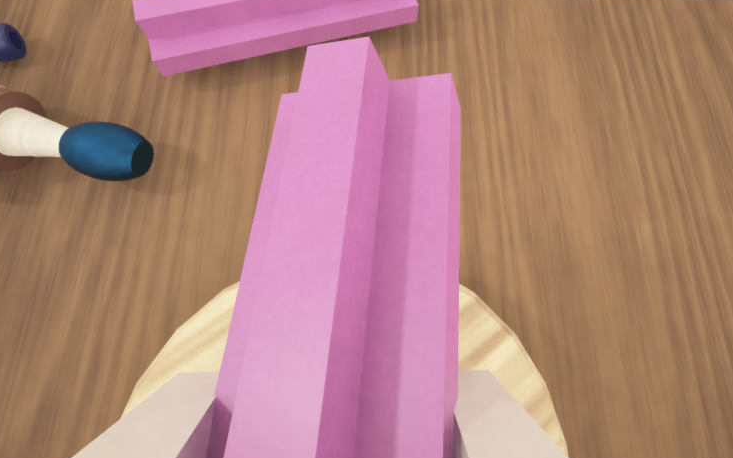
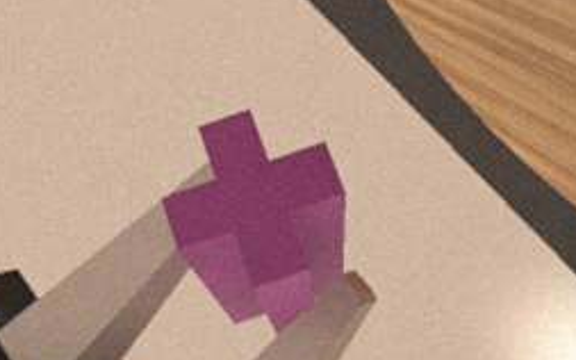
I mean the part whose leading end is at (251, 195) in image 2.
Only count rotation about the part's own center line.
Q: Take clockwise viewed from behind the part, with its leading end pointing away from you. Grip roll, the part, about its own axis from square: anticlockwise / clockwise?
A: anticlockwise
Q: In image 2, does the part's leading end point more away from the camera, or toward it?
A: toward
